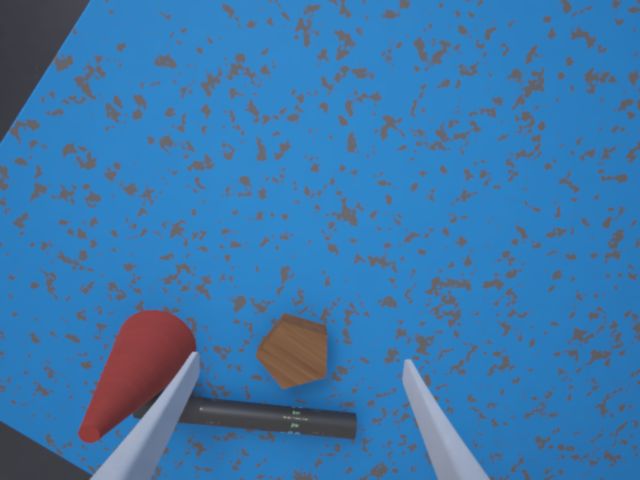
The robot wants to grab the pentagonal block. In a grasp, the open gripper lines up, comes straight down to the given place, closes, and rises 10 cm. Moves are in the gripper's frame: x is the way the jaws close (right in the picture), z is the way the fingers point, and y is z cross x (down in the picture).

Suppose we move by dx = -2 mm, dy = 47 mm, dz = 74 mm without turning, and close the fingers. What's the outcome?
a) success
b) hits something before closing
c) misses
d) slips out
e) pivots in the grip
a
